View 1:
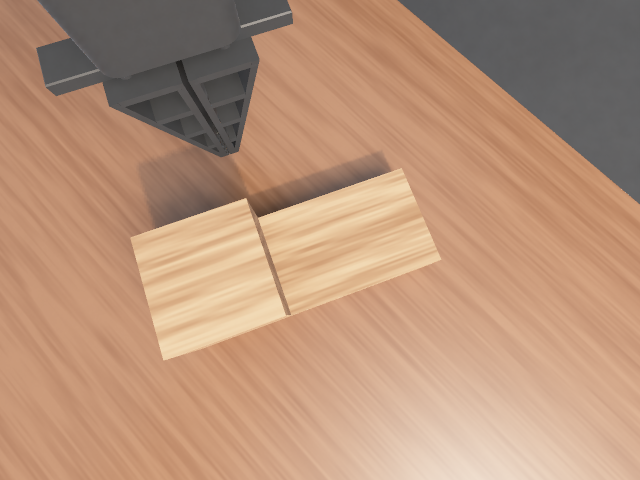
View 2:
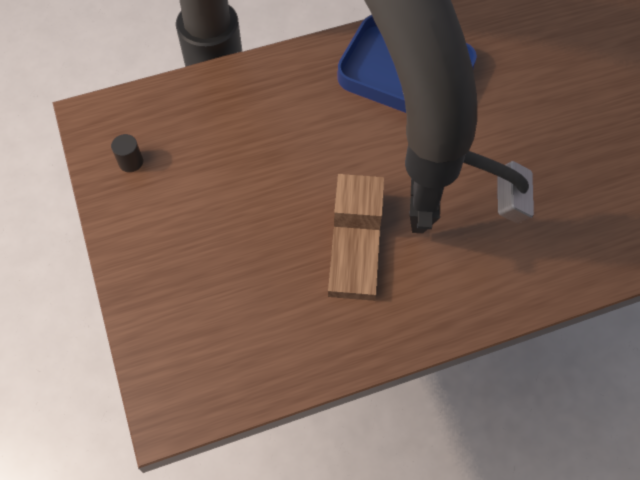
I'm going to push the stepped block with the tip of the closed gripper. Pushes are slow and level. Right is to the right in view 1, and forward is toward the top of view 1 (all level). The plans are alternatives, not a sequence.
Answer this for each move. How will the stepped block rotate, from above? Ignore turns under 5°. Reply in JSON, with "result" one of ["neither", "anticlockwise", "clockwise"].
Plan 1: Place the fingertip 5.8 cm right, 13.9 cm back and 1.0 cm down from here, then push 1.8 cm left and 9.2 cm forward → {"result": "anticlockwise"}
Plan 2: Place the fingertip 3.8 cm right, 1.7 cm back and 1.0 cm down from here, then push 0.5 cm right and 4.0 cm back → {"result": "clockwise"}
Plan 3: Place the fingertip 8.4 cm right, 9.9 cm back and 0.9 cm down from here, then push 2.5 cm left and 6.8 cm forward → {"result": "anticlockwise"}
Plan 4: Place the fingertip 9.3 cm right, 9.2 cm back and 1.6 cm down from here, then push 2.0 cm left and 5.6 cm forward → {"result": "anticlockwise"}
